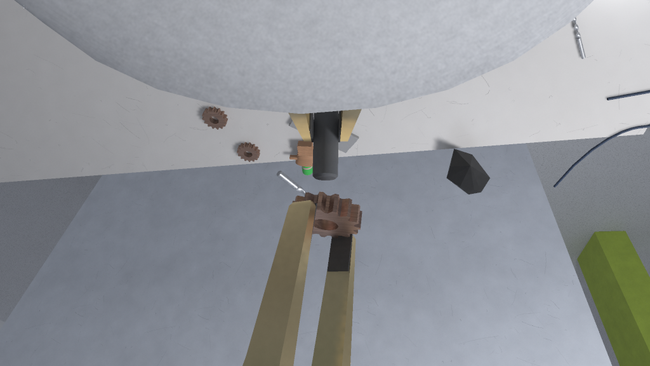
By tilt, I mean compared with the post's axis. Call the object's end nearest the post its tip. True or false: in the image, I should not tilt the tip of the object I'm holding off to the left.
False
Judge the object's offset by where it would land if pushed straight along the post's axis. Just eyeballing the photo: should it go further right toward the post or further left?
It should go further left.
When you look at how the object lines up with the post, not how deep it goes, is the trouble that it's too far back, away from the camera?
Yes
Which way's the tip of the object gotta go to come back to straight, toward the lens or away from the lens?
Toward
